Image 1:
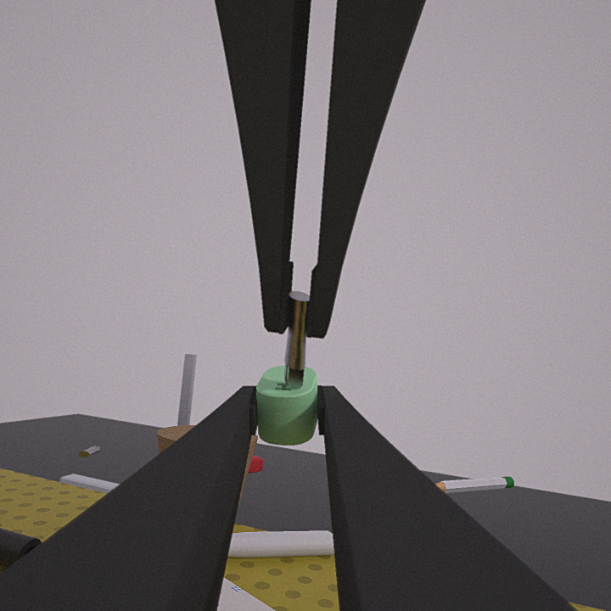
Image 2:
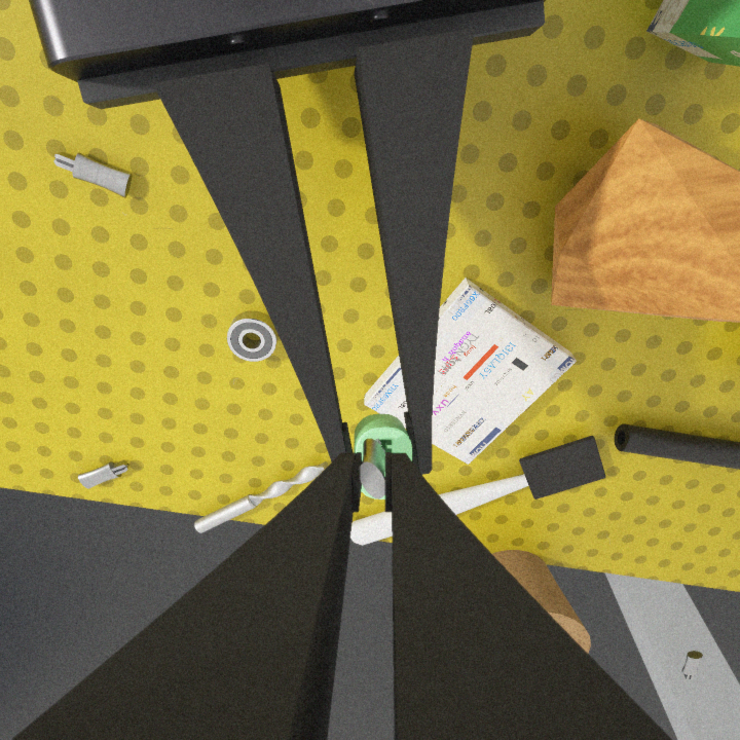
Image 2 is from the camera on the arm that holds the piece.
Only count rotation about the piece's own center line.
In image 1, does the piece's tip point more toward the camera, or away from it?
away

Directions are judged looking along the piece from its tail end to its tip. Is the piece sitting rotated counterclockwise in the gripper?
yes

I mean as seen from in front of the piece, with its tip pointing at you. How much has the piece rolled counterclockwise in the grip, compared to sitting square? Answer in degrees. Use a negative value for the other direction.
-25

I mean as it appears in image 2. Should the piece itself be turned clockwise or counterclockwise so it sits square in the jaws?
clockwise

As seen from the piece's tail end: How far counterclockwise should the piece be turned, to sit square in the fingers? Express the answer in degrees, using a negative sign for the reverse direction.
-25
